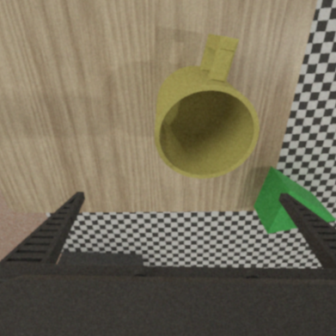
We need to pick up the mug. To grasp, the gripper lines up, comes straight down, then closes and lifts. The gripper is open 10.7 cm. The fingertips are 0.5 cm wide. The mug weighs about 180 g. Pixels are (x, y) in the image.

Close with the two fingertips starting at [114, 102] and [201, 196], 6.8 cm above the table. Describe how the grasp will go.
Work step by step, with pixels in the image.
Way in: clear.
The fingers overlap it by 0.8 cm from their tips.
They only catch its edge, so the first finger pushes it aside.
Answer: A finger catches its edge, and pushes it aside.
